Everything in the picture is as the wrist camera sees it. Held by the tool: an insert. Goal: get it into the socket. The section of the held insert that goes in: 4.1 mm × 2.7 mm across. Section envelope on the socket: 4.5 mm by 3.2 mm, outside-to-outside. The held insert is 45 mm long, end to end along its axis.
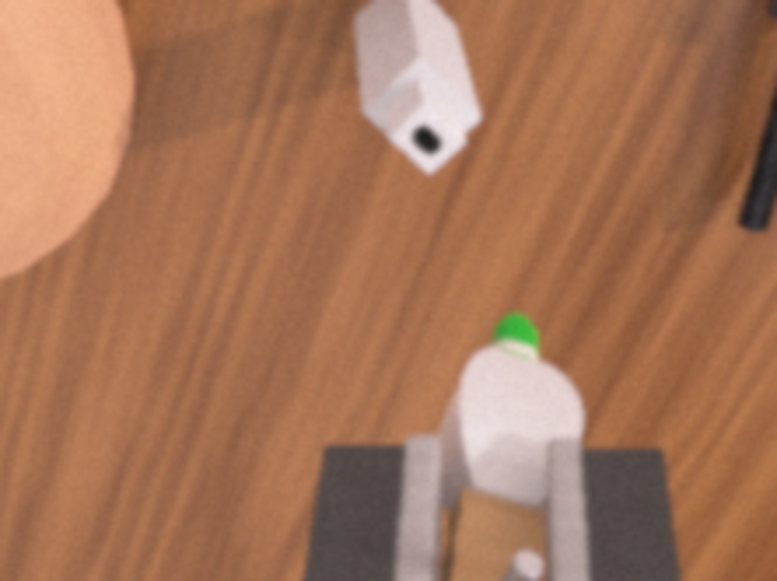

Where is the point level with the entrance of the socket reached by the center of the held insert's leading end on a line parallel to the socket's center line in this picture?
(462, 105)
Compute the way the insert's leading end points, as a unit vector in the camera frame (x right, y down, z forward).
[0.10, -0.69, 0.71]
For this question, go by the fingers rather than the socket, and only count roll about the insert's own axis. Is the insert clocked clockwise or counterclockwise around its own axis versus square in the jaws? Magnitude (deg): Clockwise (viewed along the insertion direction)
Unclear from this view: somewhere between 24 degrees clockwise and 3 degrees counterclockwise. A closer look or another angle would help.
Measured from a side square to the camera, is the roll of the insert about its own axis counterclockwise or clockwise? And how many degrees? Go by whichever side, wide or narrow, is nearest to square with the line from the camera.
Unclear from this view: probably between 35 degrees clockwise and 7 degrees clockwise. A closer look or another angle would help.
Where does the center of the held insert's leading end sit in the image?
(517, 320)
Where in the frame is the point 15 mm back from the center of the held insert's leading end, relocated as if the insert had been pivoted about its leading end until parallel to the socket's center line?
(543, 420)
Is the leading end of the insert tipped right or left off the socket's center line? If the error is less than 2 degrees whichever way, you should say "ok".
right
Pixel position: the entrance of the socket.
(426, 140)
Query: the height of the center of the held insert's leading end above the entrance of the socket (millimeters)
49.5
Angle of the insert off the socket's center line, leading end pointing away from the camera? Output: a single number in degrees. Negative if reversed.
-6
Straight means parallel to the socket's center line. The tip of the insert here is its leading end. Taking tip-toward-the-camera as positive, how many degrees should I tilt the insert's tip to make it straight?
-6 degrees
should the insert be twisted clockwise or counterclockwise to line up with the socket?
clockwise
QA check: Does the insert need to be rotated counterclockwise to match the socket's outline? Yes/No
No
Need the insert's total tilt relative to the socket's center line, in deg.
15
